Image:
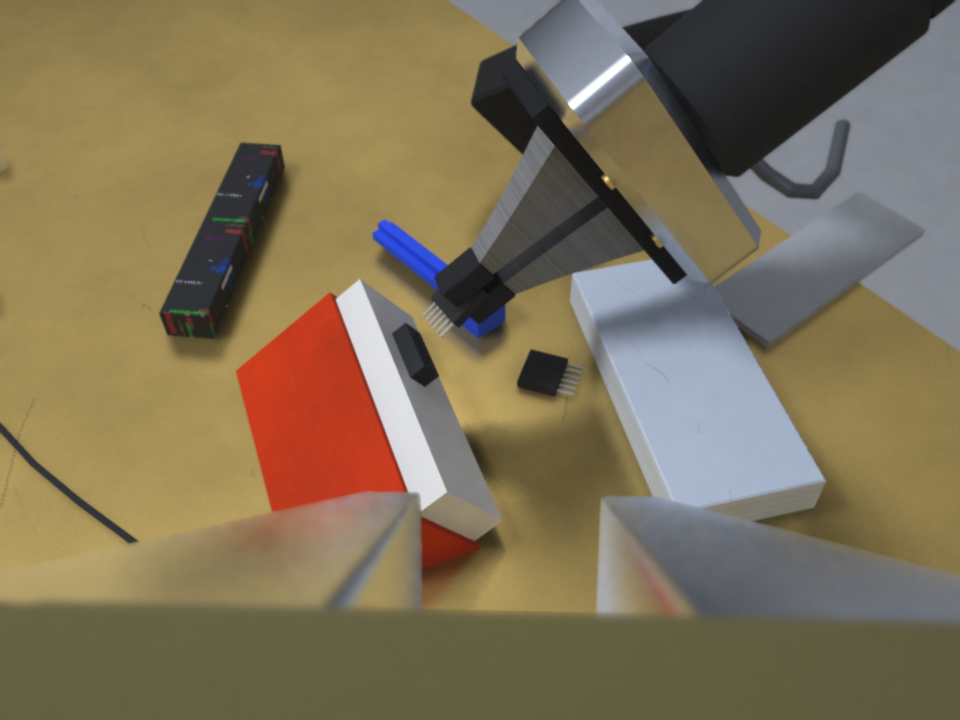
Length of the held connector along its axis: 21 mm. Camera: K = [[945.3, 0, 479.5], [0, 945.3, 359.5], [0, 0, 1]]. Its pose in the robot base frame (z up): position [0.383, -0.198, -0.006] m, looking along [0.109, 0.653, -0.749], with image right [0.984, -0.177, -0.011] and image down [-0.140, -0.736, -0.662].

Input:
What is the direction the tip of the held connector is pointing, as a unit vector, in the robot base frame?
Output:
[-0.75, -0.34, -0.56]

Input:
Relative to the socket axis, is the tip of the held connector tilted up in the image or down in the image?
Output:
down

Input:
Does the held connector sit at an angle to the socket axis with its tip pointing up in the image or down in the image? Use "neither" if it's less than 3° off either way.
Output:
down

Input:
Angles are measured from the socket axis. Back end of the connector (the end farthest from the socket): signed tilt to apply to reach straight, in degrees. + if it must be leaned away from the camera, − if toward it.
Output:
-8°

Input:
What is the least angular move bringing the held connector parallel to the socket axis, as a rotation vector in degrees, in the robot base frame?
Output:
[6, 2, -10]

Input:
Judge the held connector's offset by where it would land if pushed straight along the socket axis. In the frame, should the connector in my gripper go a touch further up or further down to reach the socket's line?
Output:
down

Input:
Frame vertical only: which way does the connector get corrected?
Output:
Toward the bottom

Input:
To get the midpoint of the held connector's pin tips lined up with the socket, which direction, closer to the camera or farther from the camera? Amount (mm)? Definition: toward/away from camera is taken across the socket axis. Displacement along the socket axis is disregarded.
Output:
farther, 2.9 mm

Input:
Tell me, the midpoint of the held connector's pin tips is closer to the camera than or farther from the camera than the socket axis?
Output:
closer

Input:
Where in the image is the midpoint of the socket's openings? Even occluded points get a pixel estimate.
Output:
x=422, y=349

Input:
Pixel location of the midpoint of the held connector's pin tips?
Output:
x=432, y=326

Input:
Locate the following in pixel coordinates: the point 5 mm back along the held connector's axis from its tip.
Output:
x=442, y=315

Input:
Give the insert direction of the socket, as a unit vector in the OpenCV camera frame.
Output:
[-0.77, 0.59, 0.24]

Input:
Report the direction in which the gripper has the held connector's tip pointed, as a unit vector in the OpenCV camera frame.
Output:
[-0.68, 0.73, 0.12]

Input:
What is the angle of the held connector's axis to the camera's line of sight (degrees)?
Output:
83°

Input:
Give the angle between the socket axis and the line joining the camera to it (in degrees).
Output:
74°

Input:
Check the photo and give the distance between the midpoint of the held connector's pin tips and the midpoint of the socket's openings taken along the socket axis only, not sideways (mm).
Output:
8.4 mm

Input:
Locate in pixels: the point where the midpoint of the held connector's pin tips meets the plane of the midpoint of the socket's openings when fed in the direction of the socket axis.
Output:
x=413, y=341

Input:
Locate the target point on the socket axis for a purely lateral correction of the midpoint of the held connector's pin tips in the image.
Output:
x=441, y=334

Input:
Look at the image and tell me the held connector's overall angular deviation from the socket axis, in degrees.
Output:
12°
